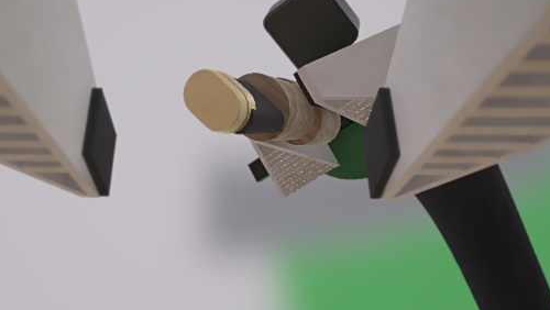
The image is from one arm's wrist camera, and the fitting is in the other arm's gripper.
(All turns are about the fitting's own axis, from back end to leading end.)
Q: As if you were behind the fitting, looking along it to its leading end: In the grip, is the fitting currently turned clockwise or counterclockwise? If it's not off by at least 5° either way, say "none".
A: Clockwise

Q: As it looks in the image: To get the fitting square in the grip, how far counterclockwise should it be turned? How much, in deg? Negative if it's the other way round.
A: -19

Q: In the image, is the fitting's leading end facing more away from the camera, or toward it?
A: Toward

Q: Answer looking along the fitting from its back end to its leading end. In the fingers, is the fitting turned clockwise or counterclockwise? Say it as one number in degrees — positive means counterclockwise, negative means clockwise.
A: -19
